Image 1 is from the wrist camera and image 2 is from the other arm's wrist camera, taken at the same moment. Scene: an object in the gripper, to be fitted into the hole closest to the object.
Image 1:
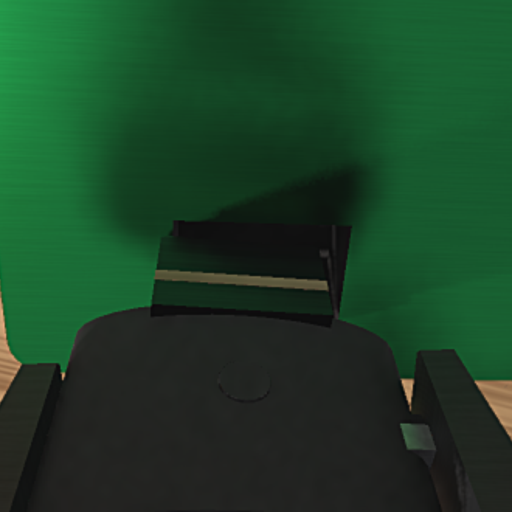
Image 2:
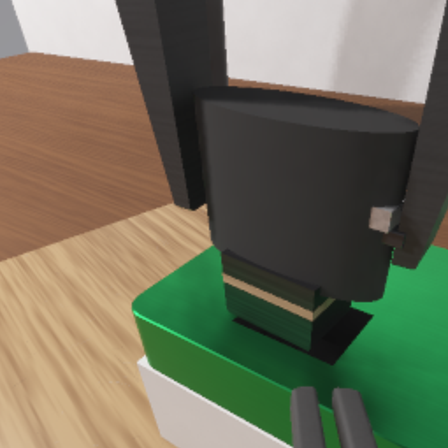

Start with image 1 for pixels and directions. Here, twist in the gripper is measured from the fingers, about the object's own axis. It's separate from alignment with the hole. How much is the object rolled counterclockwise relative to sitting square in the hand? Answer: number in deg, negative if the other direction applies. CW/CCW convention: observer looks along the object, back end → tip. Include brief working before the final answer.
Across its tip, its midline runs from (162, 279) to (306, 288)
Square in the fingers, that would run from (162, 286) to (306, 281)
So it's rolled about 7° clockwise
=> -7
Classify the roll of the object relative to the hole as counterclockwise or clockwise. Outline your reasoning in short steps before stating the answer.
Across its tip, its midline runs from (162, 279) to (306, 288)
Matched to the hole, that would run from (162, 282) to (306, 285)
So it's rolled about 3° clockwise
=> clockwise
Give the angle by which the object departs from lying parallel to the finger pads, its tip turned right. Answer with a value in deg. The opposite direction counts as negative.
0
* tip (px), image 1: (235, 283)
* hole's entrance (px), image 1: (258, 277)
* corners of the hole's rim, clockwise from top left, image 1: (173, 220), (352, 225), (336, 329), (172, 326)
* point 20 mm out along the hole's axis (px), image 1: (264, 346)
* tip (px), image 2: (287, 313)
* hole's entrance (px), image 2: (303, 318)
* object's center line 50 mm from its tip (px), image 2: (291, 142)
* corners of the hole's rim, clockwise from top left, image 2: (232, 320), (279, 279), (374, 315), (333, 366)
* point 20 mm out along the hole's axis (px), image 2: (306, 262)
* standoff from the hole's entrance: 0.6 mm
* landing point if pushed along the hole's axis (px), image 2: (287, 314)
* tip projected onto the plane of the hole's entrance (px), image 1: (235, 282)
